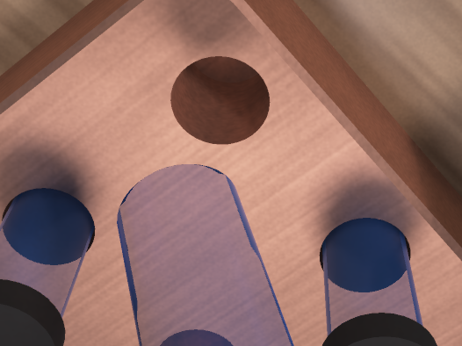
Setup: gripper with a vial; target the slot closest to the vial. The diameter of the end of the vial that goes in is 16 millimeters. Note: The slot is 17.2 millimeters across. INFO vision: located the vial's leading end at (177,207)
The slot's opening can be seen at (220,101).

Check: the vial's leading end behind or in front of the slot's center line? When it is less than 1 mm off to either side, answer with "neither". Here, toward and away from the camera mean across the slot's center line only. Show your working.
Tip at (177,207), slot at (220,101)
Gap along the axis ≈ 36.4 mm
Pushed straight in, it lands at (204,84)
Its miss has a component of 13.5 px toward the viewer
Scale that way ≈ 5.18 px/mm
Offset = 13.5 / 5.18 = 2.6 mm
Answer: In front
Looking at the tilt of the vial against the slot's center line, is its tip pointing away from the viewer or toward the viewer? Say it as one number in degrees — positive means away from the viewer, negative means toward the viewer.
-5
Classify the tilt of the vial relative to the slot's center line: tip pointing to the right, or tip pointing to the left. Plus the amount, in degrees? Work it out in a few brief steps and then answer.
Tip at (177,207)
20 mm back along its center line: (210,327)
If it were straight, that would be at (154,313)
The difference has a component of 57.9 px to the right
At about 9.08 px/mm, that's 57.9 / 9.08 = 6.4 mm
Its tail end leans asin(6.4 / 20) = 19° that way, so its tip points to the left
Answer: 19° left
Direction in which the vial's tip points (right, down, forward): [-0.29, -0.50, 0.81]
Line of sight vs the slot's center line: 28°
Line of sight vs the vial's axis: 44°
